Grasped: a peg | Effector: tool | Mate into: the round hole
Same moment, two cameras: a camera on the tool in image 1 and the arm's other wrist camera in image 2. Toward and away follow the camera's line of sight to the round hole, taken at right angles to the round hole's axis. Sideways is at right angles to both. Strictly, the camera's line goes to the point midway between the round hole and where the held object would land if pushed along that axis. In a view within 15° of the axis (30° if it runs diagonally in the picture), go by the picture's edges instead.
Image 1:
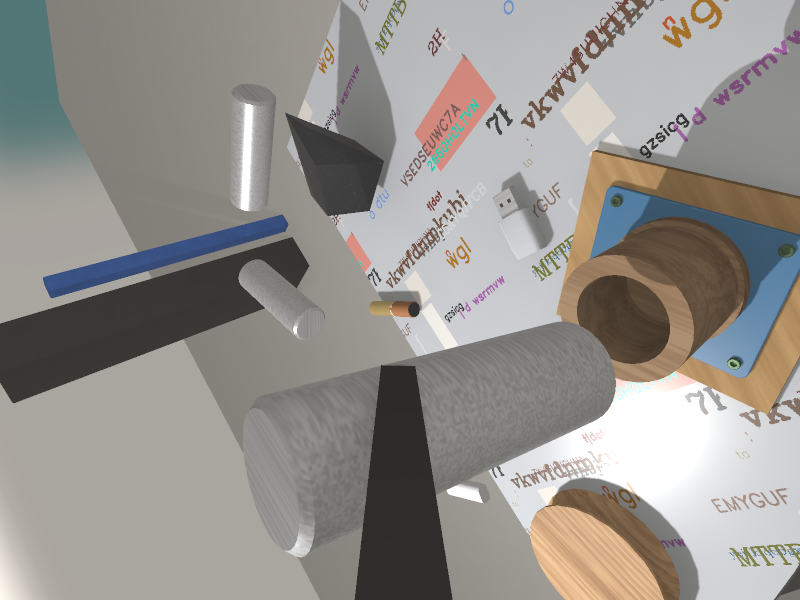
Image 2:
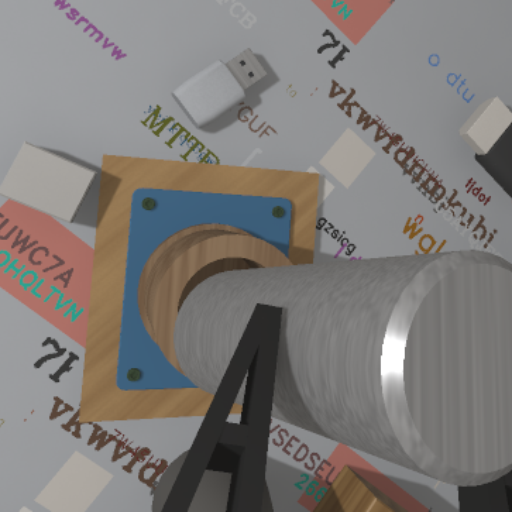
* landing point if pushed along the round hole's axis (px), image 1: (619, 334)
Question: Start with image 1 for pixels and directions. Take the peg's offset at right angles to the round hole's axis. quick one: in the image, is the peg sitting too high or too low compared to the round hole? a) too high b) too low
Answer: b
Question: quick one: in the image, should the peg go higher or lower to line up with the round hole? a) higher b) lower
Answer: a
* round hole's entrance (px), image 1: (620, 320)
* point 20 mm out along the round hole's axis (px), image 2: (245, 321)
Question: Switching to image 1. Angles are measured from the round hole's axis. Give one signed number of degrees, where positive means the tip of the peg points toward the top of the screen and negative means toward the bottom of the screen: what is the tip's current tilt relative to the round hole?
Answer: -11
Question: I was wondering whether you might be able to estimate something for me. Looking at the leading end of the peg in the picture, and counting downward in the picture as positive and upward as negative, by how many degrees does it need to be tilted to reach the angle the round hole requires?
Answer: -11°
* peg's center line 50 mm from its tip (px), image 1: (449, 413)
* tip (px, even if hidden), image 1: (571, 371)
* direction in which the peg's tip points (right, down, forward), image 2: [-0.54, 0.15, 0.83]
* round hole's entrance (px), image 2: (232, 310)
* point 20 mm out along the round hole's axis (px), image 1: (589, 342)
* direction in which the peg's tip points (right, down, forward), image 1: [0.80, -0.13, 0.58]
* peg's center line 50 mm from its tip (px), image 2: (323, 343)
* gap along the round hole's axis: 30.4 mm
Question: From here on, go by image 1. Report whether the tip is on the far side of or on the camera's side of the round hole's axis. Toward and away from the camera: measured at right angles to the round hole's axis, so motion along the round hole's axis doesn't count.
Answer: far side
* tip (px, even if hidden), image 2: (232, 332)
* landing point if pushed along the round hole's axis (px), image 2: (214, 313)
